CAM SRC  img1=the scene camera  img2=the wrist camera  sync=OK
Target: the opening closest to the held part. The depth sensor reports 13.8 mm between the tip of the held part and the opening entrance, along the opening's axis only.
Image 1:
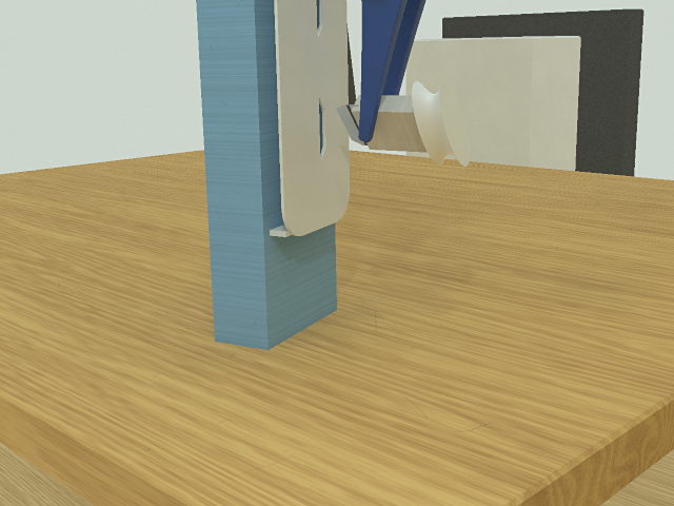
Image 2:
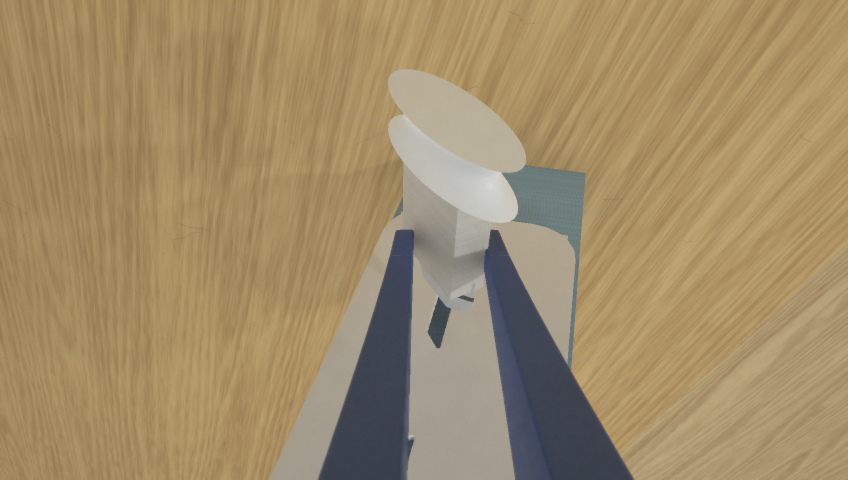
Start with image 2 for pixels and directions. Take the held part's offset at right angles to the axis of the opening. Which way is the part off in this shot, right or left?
It's off to the left.

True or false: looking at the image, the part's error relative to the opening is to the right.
False

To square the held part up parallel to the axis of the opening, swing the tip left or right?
Right

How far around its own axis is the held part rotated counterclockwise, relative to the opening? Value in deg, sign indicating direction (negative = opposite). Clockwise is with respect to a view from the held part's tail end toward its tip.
+43

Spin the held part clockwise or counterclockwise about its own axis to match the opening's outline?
Clockwise

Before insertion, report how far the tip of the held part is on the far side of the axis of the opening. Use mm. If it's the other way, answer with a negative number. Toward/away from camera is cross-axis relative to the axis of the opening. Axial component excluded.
-3.7

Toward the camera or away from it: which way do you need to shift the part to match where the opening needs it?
Away
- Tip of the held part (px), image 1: (345, 122)
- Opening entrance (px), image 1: (322, 128)
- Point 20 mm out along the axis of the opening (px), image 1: (355, 129)
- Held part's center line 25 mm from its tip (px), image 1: (386, 123)
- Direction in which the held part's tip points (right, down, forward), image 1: [-0.87, -0.10, 0.48]
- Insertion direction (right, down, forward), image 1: [-0.89, -0.09, 0.45]
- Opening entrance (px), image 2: (441, 310)
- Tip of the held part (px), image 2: (439, 289)
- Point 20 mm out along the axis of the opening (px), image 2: (442, 267)
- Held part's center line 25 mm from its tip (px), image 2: (443, 229)
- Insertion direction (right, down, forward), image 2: [0.00, 0.76, 0.65]
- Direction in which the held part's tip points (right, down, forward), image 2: [-0.03, 0.76, 0.65]
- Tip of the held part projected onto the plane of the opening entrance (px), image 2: (438, 318)
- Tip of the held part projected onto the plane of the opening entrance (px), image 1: (322, 121)

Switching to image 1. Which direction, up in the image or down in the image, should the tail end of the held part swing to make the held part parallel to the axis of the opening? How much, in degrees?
0 degrees
